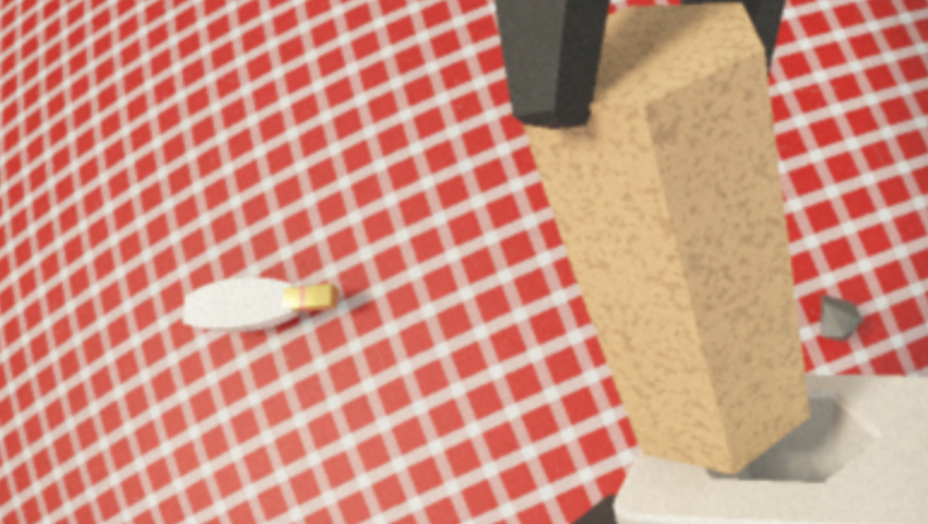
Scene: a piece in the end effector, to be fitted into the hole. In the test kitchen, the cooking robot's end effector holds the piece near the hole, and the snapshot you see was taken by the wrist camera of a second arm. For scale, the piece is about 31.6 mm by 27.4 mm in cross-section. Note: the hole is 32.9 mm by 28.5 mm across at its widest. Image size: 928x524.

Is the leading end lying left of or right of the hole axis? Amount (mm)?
left, 9.7 mm
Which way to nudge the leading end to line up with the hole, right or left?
right
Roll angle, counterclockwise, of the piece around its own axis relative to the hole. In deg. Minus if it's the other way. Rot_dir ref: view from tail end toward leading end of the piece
-13.2
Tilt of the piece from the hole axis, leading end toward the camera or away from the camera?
away
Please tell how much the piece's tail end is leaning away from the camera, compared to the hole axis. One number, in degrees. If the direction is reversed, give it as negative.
-20.3
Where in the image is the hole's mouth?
[778, 431]
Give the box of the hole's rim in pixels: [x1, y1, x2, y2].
[687, 391, 870, 479]
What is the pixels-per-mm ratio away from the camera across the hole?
3.0
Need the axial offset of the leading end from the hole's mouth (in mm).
6.5 mm
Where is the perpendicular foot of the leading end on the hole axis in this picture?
[777, 396]
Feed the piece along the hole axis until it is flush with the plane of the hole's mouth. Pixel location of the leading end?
[721, 433]
